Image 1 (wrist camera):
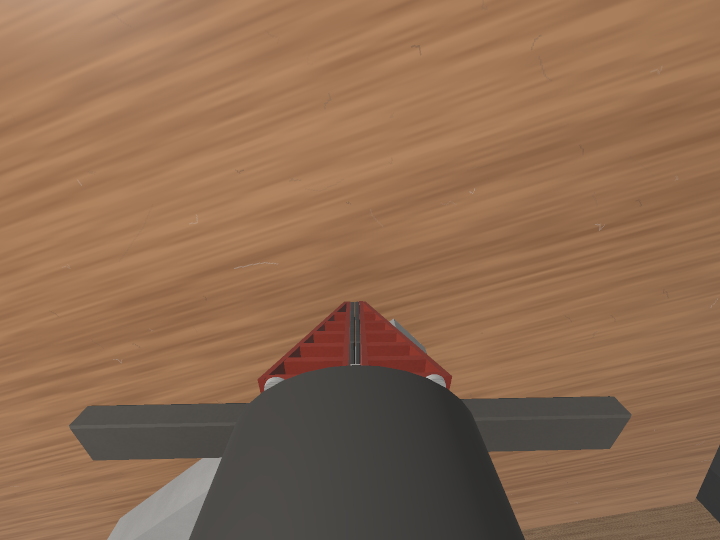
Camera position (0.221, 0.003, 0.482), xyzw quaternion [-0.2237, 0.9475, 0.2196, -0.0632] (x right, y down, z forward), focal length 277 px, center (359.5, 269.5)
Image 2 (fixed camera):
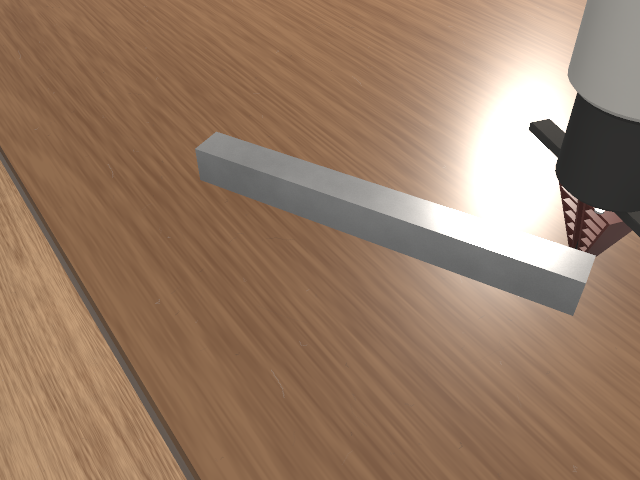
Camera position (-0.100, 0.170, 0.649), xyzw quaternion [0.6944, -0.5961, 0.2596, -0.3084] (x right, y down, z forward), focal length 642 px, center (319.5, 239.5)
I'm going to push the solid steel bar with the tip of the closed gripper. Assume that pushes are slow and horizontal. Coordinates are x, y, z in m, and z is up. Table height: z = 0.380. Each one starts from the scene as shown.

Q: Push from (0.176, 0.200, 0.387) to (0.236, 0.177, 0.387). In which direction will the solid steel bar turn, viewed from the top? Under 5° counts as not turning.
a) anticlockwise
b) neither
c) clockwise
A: c

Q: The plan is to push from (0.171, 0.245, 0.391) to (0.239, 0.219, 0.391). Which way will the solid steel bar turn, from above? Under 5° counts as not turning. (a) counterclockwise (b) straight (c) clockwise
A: c

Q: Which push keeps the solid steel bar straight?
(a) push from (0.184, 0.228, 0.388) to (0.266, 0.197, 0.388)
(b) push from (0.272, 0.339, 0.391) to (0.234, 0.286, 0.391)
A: (b)

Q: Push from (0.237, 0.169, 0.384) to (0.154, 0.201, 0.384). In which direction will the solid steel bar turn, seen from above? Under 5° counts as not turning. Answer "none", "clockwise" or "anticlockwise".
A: clockwise

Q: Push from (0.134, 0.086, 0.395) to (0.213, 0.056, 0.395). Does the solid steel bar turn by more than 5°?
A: Yes

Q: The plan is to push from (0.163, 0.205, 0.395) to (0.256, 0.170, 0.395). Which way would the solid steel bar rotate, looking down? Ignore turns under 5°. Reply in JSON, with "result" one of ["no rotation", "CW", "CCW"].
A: {"result": "CW"}

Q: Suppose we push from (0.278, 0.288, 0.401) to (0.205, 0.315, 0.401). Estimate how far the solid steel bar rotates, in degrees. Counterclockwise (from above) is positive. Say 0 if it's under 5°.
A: 21

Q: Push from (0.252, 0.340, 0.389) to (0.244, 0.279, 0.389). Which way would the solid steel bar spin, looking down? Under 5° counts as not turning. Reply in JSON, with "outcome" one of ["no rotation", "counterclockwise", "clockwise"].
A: {"outcome": "no rotation"}

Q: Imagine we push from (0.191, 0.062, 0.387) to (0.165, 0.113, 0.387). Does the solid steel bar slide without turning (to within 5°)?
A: No
